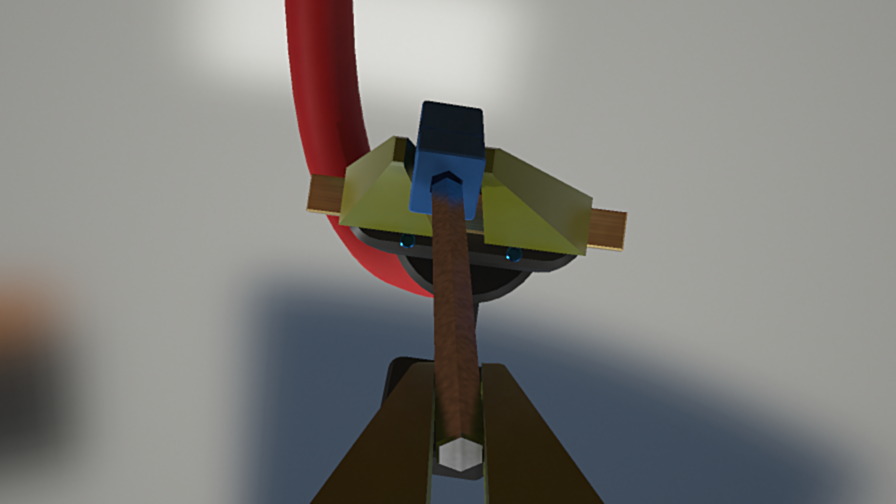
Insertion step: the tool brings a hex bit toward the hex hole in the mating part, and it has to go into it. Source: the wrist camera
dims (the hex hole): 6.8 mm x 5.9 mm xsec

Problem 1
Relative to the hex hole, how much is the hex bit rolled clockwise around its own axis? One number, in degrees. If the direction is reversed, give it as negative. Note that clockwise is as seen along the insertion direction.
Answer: -9

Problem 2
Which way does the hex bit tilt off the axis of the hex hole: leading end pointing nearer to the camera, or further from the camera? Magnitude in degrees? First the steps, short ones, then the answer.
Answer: If it were straight, the hex bit would be seen about 30° from end-on
It's seen about 28° from end-on
Its rear end leans 30 - 28 = 2° nearer to the camera, so its leading end points further from the camera
Answer: Further, 2 degrees
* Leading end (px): [446, 192]
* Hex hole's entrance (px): [446, 186]
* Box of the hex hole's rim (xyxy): [429, 171, 462, 201]
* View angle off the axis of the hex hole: 29 degrees
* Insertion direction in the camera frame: [0.02, -0.56, 0.83]
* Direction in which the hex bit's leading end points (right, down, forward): [-0.03, -0.54, 0.84]
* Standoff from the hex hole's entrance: 2.4 mm
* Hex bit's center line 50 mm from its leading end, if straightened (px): [439, 383]
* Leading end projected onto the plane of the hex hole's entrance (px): [447, 186]
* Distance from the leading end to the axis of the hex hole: 0.1 mm
